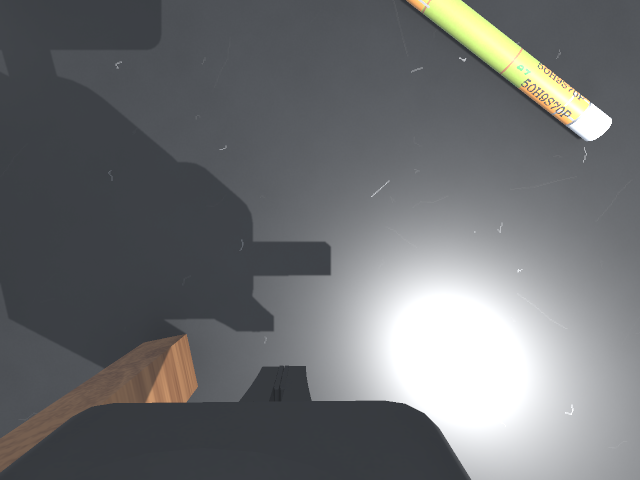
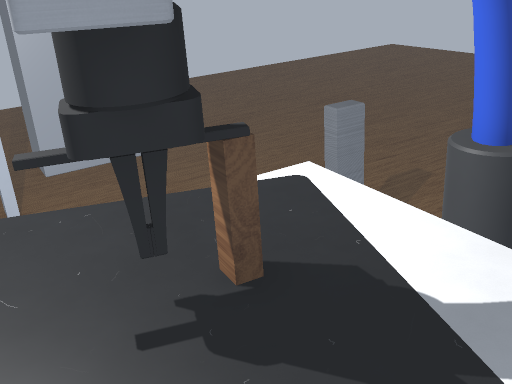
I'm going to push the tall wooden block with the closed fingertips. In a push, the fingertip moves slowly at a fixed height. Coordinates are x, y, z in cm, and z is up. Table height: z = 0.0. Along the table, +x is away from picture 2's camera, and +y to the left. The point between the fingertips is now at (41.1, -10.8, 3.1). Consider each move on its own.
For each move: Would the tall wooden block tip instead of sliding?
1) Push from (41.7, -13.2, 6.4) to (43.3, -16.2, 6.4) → Yes
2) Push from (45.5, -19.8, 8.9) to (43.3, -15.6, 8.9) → Yes
